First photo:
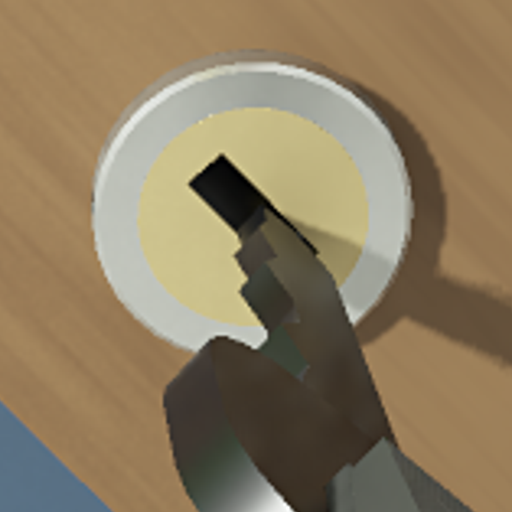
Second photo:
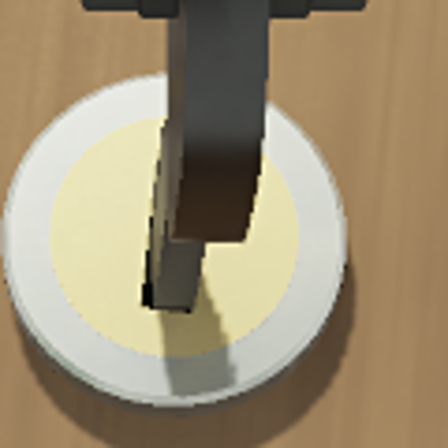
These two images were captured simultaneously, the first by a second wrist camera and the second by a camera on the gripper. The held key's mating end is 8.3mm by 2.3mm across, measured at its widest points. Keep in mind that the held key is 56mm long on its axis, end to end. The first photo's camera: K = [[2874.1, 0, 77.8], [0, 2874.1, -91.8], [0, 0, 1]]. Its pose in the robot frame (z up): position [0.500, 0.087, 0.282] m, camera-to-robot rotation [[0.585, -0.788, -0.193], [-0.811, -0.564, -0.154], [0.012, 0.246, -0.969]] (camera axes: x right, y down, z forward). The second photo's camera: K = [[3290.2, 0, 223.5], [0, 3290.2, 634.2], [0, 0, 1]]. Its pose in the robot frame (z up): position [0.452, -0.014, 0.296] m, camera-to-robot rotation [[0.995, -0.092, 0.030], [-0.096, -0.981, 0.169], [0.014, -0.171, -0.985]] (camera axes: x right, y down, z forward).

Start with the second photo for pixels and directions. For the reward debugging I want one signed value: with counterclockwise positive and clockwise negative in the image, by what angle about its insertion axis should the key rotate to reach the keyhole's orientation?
-6°
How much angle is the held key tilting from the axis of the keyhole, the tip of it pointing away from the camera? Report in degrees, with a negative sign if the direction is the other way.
1
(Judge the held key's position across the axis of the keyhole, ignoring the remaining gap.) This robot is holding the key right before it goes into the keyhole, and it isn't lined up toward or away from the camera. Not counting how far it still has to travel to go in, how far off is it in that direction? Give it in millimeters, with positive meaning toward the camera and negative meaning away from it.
+1 mm
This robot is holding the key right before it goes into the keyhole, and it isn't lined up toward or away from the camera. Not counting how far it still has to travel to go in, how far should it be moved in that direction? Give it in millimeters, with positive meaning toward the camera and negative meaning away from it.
-1 mm
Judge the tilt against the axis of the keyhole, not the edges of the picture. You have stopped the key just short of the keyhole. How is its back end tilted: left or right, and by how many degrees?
Right, 2°
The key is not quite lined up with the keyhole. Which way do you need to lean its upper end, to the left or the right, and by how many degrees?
To the left, 2°
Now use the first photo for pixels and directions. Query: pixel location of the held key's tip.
(264, 230)
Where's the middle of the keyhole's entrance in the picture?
(253, 217)
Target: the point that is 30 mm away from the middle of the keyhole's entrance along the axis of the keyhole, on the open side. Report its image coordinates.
(294, 421)
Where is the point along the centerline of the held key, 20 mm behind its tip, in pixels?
(304, 350)
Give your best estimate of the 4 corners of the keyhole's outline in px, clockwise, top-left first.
(186, 183), (222, 152), (319, 251), (283, 282)
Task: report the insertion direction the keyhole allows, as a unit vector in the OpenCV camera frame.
[-0.01, -0.25, 0.97]
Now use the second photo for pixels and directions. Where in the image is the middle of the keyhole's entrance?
(174, 235)
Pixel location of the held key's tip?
(172, 251)
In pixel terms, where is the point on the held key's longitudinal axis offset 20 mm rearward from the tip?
(188, 143)
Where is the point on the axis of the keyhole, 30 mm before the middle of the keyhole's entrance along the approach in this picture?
(173, 54)
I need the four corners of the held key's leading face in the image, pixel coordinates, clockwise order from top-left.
(151, 229), (192, 230), (192, 272), (151, 272)
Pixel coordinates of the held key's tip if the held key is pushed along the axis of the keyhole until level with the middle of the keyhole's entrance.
(172, 252)
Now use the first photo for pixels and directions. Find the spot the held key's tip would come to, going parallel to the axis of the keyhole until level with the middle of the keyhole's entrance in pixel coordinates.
(263, 229)
